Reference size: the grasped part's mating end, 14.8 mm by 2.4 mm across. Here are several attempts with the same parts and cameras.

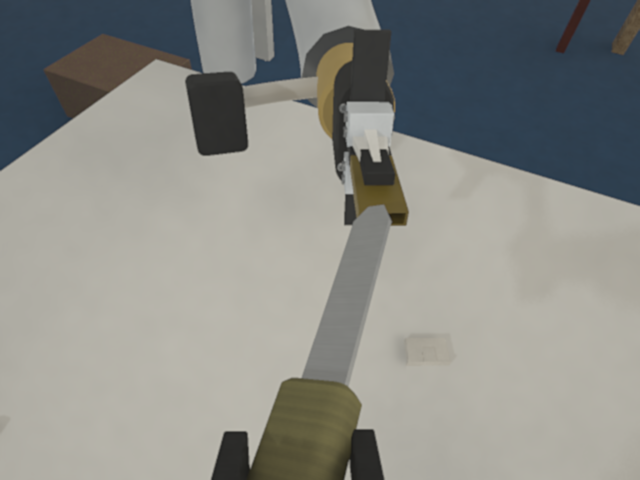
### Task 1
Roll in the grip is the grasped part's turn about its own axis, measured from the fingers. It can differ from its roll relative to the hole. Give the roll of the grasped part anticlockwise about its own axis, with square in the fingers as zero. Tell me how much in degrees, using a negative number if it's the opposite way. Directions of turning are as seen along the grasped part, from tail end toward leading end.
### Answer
29
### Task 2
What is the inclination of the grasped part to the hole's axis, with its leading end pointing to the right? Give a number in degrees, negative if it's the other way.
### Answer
20
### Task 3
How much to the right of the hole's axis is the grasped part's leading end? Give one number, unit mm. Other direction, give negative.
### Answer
-2
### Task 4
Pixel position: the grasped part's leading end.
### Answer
(376, 206)
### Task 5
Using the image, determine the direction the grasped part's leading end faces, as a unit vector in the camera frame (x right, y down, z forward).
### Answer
[0.29, -0.75, 0.59]
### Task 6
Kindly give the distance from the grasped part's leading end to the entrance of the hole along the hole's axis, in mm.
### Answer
3 mm

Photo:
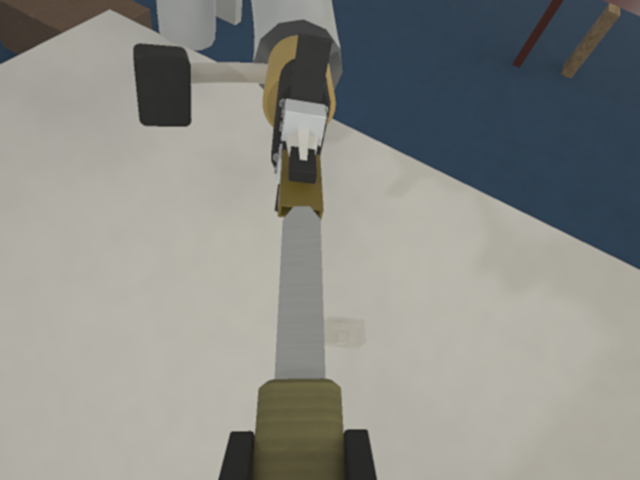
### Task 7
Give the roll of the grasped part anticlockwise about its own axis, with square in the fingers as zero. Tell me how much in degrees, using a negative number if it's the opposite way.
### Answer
0
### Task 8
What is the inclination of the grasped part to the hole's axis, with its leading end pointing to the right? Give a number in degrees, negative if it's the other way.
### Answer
0
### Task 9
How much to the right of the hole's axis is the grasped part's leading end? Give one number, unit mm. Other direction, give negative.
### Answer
1
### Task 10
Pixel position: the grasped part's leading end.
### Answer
(301, 207)
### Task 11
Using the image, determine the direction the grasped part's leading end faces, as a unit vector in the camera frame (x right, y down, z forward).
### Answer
[-0.02, -0.76, 0.65]
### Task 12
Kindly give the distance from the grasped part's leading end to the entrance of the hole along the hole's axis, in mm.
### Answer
16 mm

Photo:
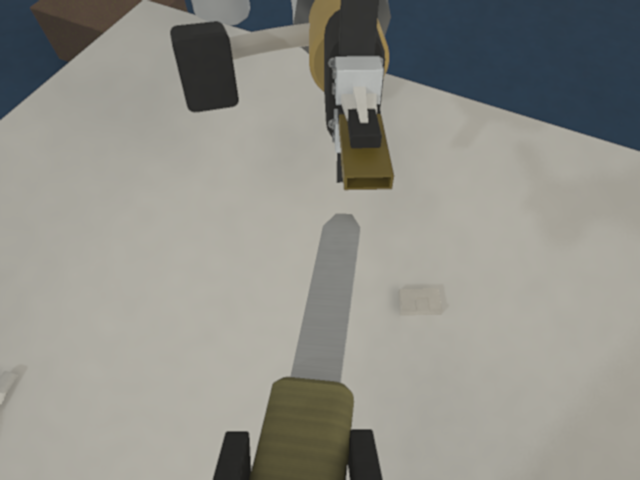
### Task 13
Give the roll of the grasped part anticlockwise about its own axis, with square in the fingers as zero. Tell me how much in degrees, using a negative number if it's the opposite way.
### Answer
7
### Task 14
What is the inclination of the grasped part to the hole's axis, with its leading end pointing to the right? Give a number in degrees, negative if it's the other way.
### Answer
10
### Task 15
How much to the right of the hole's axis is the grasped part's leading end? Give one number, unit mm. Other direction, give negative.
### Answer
-11
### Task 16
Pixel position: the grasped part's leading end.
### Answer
(344, 214)
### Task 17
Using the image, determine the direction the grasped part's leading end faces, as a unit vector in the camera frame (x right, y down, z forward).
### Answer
[0.15, -0.73, 0.67]
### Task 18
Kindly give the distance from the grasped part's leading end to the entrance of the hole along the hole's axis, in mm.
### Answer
11 mm

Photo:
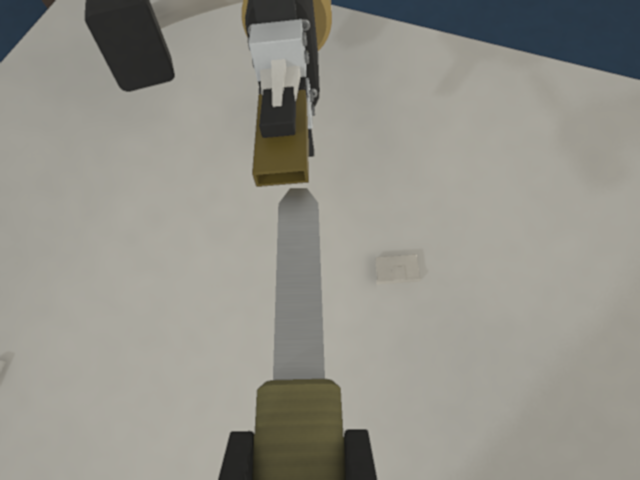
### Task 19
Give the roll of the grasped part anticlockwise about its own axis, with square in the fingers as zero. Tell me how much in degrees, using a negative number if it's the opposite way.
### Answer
0
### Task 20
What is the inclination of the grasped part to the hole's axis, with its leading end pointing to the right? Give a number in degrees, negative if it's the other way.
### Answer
0
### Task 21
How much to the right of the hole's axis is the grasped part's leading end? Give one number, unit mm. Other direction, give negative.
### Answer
7
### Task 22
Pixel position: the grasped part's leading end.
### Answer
(298, 188)
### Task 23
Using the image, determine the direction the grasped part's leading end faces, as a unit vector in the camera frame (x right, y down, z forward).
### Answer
[-0.03, -0.83, 0.56]
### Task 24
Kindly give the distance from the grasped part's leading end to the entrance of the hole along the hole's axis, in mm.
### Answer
0 mm

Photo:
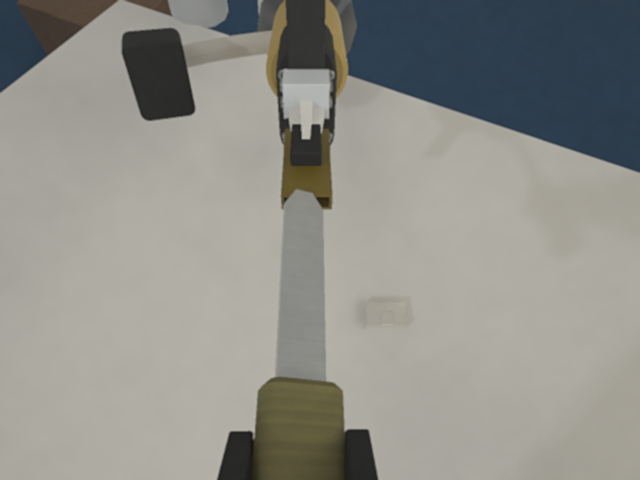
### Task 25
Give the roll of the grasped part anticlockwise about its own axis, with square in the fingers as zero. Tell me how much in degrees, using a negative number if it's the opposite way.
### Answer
-19
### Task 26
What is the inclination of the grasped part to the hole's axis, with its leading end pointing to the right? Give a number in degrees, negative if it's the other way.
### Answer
0
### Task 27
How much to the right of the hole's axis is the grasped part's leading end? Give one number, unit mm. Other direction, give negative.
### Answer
-1
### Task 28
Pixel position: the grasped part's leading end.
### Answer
(303, 192)
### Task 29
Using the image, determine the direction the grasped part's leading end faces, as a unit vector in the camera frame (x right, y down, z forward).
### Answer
[-0.01, -0.82, 0.58]
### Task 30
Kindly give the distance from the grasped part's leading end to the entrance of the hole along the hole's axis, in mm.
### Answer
0 mm

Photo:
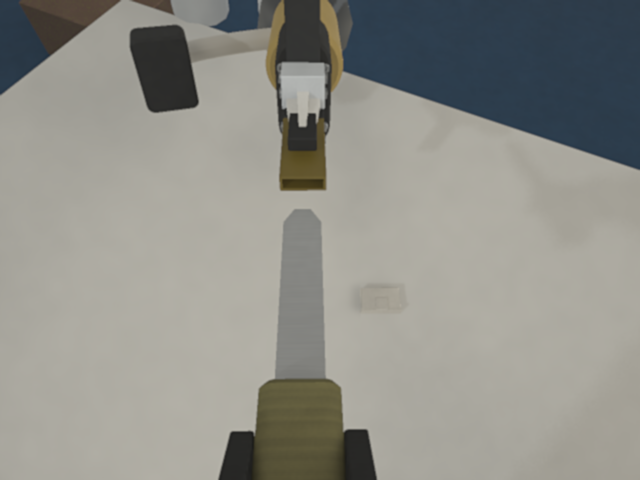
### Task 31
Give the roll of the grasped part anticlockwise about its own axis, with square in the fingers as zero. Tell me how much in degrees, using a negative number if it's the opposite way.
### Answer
0
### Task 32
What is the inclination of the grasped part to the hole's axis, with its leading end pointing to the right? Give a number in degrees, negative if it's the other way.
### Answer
0
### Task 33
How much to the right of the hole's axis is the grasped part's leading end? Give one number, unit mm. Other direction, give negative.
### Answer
0
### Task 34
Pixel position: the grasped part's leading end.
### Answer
(302, 210)
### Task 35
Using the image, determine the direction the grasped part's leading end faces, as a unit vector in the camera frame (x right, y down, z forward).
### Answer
[-0.02, -0.75, 0.67]
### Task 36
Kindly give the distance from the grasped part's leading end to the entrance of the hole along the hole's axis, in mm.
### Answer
16 mm

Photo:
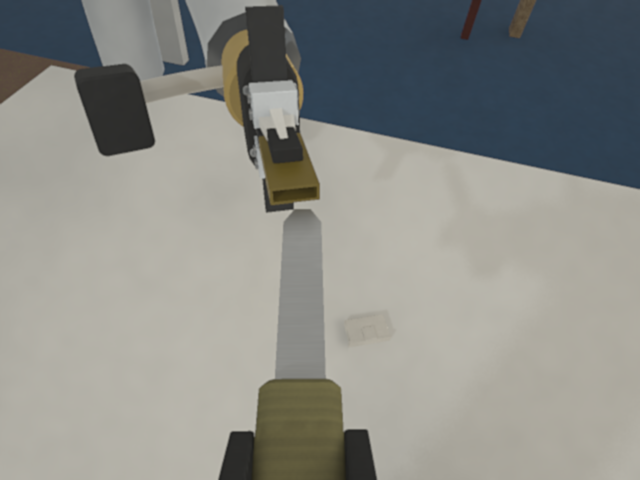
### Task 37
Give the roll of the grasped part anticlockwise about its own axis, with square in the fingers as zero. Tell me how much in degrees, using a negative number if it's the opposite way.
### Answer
0
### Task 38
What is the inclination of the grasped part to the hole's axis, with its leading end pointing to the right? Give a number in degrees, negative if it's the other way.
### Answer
12
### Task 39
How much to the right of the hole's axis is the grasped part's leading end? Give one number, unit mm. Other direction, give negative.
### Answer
1
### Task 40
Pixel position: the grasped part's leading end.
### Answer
(302, 210)
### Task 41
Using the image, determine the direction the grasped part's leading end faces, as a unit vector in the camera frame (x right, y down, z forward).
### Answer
[-0.02, -0.75, 0.67]
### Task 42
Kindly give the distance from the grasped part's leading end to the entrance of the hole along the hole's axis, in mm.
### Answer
2 mm

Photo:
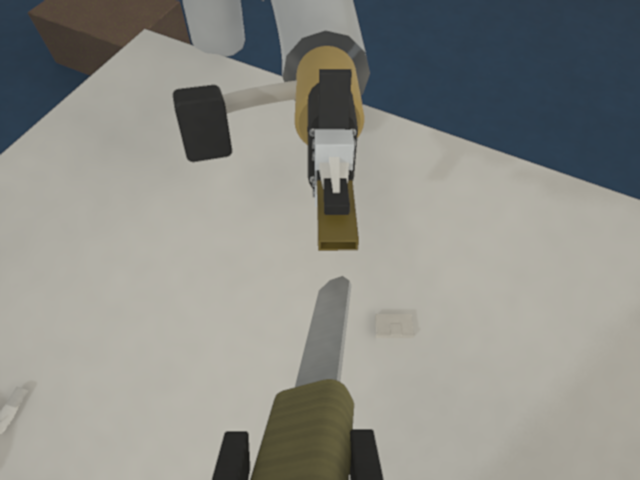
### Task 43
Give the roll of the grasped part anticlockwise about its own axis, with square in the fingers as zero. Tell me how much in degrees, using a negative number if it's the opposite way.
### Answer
25
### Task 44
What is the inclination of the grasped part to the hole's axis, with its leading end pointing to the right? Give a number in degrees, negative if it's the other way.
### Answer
7
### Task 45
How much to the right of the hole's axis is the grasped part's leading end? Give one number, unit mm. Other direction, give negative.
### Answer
-2
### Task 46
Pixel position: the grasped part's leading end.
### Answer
(336, 278)
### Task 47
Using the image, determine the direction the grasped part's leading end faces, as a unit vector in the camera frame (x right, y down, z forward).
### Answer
[0.12, -0.41, 0.90]
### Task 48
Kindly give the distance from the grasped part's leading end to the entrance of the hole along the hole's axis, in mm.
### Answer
22 mm
